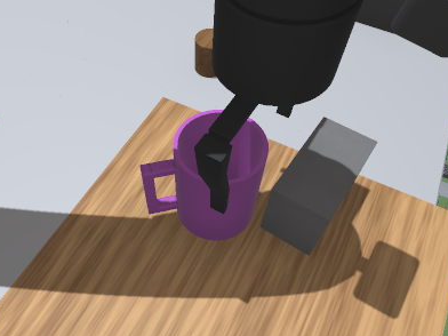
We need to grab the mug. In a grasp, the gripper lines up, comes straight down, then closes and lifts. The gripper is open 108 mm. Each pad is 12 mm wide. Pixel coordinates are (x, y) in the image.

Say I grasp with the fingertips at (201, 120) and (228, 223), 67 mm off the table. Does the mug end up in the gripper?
Yes
